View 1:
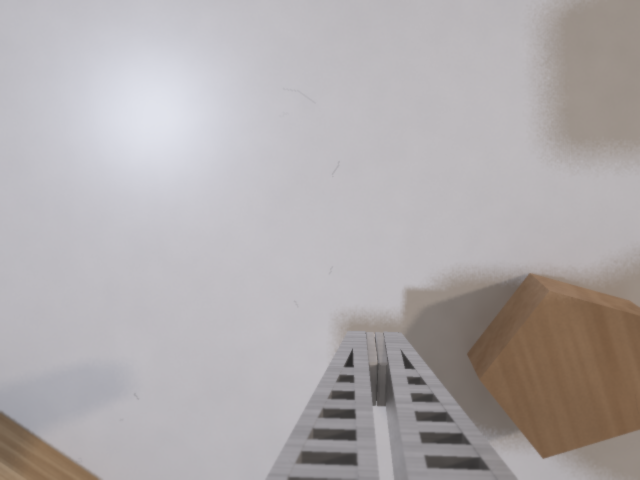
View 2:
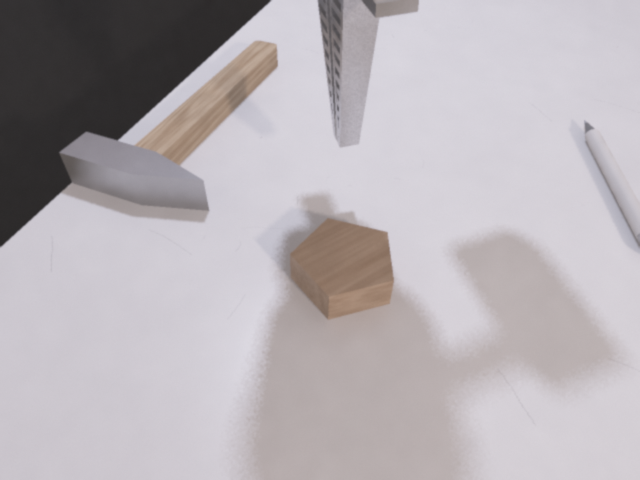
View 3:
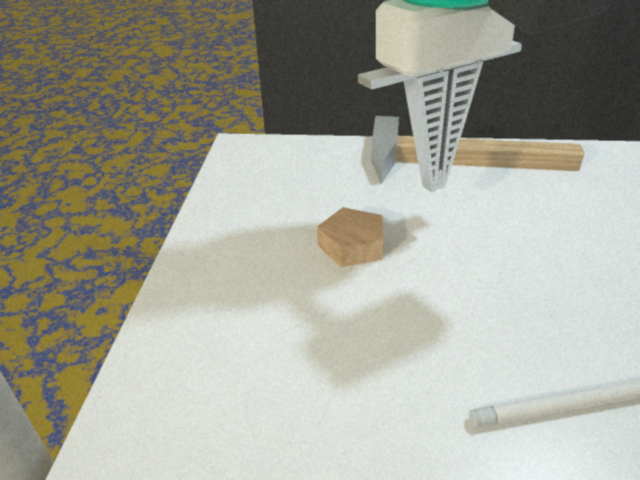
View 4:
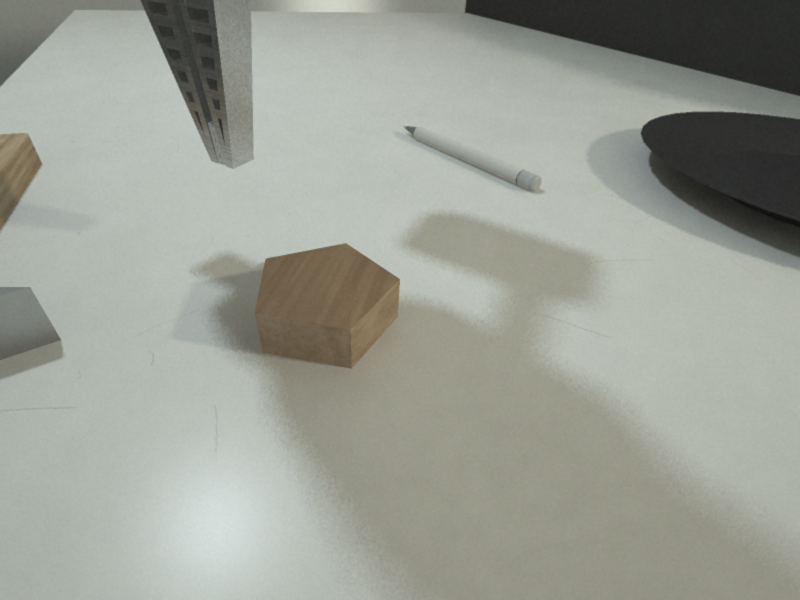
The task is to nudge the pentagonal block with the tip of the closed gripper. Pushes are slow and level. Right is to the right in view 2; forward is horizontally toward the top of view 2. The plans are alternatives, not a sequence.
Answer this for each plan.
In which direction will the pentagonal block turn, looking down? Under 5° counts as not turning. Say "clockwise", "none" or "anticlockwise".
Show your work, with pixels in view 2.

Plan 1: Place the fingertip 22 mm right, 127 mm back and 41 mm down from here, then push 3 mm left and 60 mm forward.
Center of mass: [344, 266]
Path: [396, 365] to [379, 270]
Looking along the push, its line passes 20 mm right of the center of mass.
Pushing on the right turns it counterclockwise.
Answer: anticlockwise

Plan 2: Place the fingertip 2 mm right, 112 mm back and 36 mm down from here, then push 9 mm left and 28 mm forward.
Center of mass: [344, 266]
Path: [353, 332] to [333, 287]
Looking along the push, its line passes 11 mm left of the center of mass.
Pushing on the left turns it clockwise.
Answer: clockwise

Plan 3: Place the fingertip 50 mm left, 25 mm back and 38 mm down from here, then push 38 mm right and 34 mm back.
Center of mass: [344, 266]
Path: [262, 214] to [325, 255]
The line of the push goes through the center of mass.
That leaves almost no lever to turn it.
Answer: none
